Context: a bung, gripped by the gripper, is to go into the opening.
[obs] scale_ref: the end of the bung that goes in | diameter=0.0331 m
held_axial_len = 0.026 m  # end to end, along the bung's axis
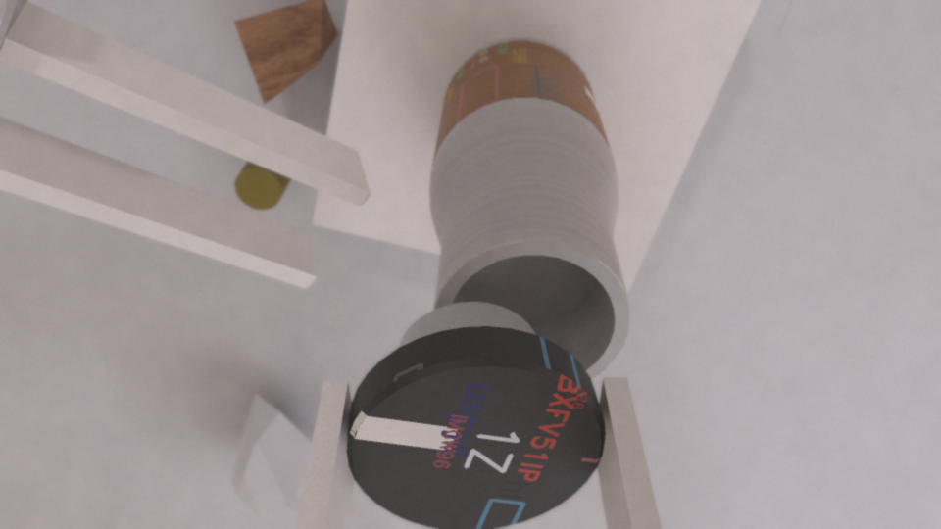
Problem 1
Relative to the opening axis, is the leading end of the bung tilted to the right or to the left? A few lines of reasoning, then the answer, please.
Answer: Leading end at (468, 357)
20 mm back along its center line: (475, 431)
If it were straight, that would be at (464, 427)
The difference has a component of 10.8 px to the right
At about 5.45 px/mm, that's 10.8 / 5.45 = 2.0 mm
Its back end leans asin(2.0 / 20) = 6° that way, so its leading end points to the left
Answer: Left

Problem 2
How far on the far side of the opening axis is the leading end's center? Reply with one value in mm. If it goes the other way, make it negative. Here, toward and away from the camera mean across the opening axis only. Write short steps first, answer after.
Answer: Leading end at (468, 357), opening at (531, 325)
Gap along the axis ≈ 3.4 mm
Pushed straight in, it lands at (468, 346)
Its miss has a component of 21.3 px further from the camera
Scale that way ≈ 3.81 px/mm
Offset = 21.3 / 3.81 = 5.6 mm
Answer: 5.6

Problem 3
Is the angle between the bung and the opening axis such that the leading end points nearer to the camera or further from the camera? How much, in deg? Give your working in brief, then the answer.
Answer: If it were straight, the bung would be seen about 40° from end-on
It's seen about 43° from end-on
Its back end leans 43 - 40 = 3° further from the camera, so its leading end points nearer to the camera
Answer: Nearer, 3°
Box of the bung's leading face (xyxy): [397, 302, 538, 406]
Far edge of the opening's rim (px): (529, 387)
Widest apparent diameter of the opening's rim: 166 px
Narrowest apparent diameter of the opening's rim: 132 px
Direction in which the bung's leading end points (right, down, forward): [-0.07, -0.59, 0.81]
